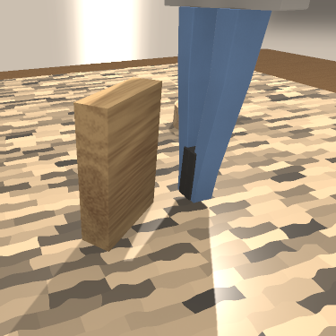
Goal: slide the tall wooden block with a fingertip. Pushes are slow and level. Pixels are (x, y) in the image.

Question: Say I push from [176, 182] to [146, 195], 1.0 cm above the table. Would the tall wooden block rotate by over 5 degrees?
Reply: No.
